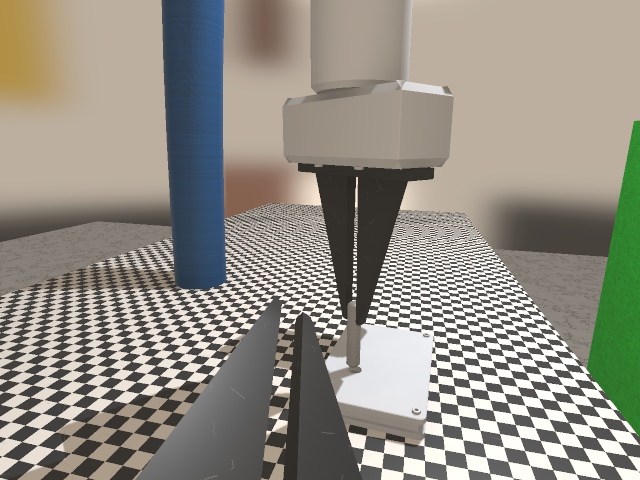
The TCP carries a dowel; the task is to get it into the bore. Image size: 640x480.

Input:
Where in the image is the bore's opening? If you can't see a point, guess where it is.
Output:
[354, 369]
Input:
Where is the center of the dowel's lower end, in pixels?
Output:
[352, 365]
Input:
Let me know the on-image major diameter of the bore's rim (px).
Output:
14 px
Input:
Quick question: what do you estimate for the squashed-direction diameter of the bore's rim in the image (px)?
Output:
8 px
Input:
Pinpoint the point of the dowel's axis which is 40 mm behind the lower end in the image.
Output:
[354, 305]
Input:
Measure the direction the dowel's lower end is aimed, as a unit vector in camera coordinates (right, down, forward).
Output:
[-0.02, 0.99, 0.13]
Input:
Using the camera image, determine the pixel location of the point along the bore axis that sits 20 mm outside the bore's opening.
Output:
[355, 341]
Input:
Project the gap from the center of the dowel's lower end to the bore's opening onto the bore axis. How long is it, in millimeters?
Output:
3.3 mm
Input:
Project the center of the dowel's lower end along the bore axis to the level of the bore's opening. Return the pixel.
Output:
[352, 369]
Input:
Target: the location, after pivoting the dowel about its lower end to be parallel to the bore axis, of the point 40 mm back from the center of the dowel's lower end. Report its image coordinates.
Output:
[355, 307]
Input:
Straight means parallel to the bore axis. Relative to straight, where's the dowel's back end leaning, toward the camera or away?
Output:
It's leaning away from the camera.
